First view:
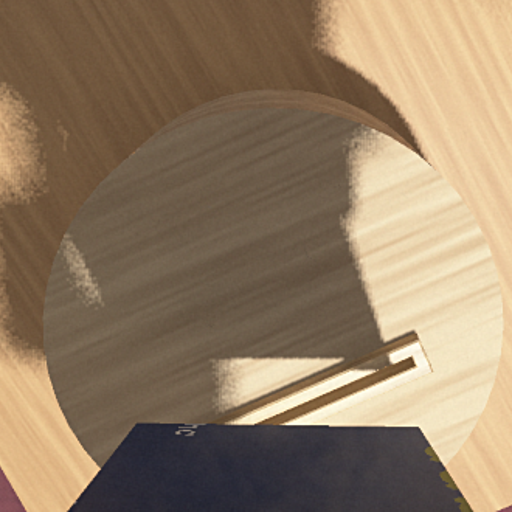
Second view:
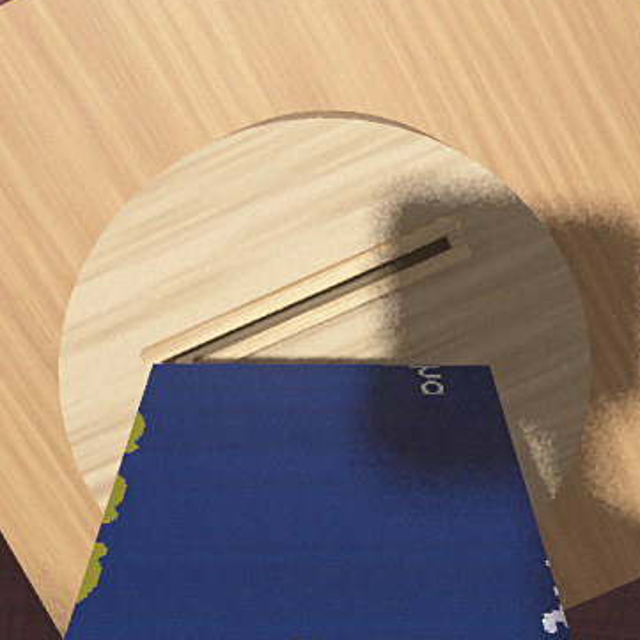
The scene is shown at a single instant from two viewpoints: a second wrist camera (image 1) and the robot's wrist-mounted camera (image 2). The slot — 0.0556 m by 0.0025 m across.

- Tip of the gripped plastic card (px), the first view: [278, 426]
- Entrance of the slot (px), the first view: [294, 413]
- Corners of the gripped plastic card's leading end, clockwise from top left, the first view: [144, 422], [411, 426], [411, 431], [144, 427]
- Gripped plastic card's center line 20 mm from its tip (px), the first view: [276, 461]
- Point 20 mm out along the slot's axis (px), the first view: [296, 473]
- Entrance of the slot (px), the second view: [305, 305]
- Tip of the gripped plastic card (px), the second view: [323, 365]
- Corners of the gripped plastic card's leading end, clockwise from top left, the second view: [162, 362], [480, 364], [480, 369], [162, 366]
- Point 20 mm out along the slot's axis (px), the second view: [300, 341]
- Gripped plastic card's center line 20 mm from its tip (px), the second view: [322, 453]
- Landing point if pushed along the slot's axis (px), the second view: [324, 337]
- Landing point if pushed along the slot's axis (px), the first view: [278, 388]

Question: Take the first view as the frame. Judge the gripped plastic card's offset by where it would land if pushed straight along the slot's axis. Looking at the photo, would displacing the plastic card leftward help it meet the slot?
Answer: No

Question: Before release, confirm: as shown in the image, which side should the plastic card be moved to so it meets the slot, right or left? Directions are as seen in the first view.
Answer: Right

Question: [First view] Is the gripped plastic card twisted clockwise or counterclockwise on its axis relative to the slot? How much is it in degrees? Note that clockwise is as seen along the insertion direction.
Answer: 26° clockwise

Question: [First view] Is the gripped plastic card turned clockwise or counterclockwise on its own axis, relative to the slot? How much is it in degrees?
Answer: 26° clockwise

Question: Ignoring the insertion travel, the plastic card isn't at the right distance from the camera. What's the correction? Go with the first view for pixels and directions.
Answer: Move it farther from the camera.

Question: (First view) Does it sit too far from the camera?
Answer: No.

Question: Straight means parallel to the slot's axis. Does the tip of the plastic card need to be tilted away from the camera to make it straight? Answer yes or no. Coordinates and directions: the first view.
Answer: no
